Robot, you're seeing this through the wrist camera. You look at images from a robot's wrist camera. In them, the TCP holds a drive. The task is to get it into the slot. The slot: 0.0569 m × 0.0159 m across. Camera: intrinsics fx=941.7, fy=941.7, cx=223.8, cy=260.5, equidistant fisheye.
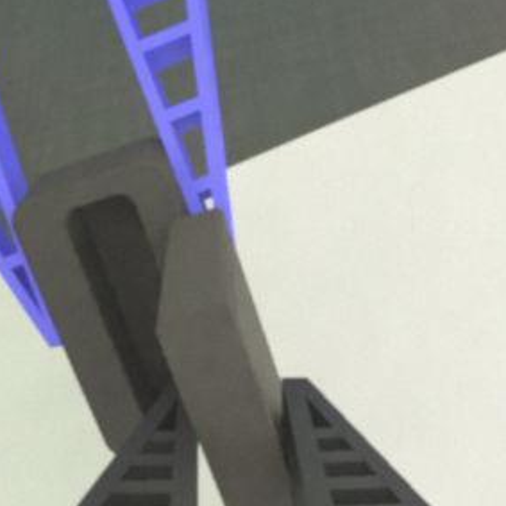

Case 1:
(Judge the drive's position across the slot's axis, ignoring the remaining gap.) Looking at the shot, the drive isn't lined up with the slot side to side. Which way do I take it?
Left
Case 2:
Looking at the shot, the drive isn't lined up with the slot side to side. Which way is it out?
Right
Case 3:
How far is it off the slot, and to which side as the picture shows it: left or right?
20 mm to the right
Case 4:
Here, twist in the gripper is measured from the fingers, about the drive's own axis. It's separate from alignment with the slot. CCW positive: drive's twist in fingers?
+18°
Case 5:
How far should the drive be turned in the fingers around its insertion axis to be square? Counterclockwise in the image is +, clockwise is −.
-18°
